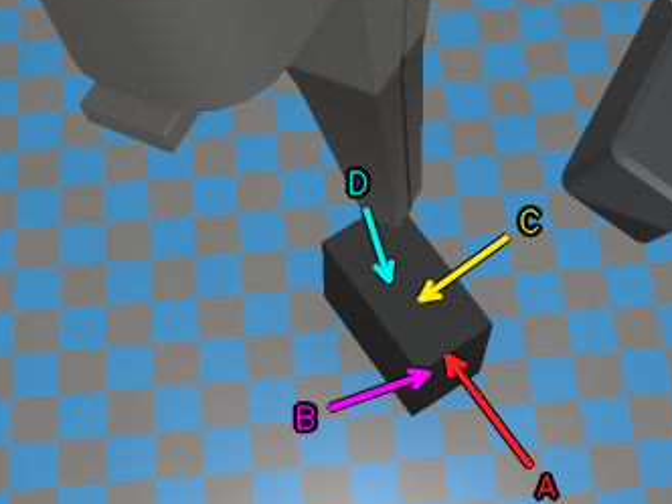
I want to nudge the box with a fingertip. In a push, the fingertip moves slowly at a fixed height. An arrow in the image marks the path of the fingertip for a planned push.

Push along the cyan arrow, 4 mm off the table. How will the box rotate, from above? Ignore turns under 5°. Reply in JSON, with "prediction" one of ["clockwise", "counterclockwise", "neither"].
{"prediction": "neither"}
